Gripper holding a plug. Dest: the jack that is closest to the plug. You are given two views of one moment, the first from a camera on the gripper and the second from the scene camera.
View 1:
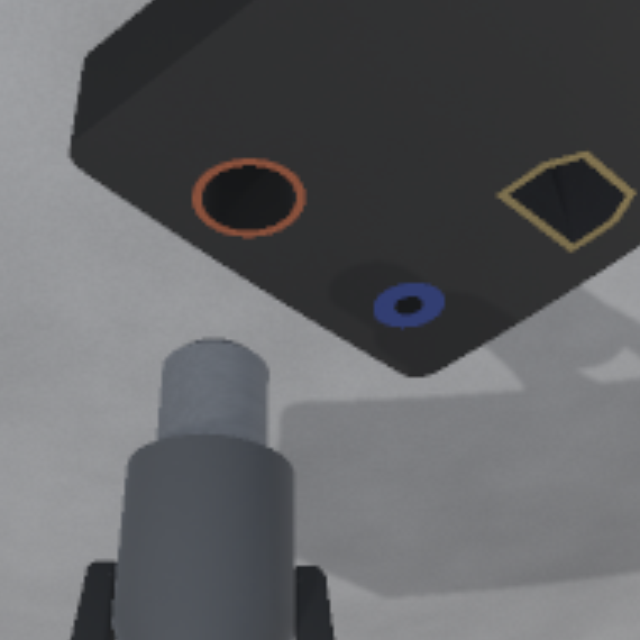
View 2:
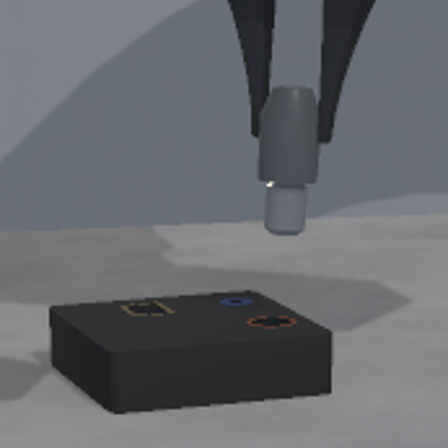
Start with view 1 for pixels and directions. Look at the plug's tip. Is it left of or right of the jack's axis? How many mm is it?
3.7 mm left

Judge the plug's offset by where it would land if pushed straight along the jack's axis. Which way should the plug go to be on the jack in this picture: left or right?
right

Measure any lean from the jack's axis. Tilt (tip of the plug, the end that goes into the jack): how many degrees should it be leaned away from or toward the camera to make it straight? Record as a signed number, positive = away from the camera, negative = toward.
3°

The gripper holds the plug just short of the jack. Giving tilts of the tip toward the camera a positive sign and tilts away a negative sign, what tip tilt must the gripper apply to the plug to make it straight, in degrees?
-3°

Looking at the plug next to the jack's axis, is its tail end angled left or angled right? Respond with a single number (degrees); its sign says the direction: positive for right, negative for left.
-2

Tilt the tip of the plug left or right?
Left
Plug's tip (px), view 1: (216, 358)
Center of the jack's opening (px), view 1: (248, 198)
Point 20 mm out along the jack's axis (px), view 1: (252, 330)
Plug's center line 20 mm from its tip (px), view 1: (208, 528)
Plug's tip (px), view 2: (284, 234)
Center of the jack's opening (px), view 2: (271, 321)
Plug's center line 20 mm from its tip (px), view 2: (288, 157)
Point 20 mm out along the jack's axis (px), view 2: (271, 247)
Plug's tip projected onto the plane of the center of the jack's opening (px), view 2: (284, 323)
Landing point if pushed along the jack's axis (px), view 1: (216, 199)

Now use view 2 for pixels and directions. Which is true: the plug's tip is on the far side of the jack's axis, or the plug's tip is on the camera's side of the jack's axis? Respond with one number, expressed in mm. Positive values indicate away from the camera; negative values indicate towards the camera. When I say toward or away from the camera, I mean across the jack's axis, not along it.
-1.6
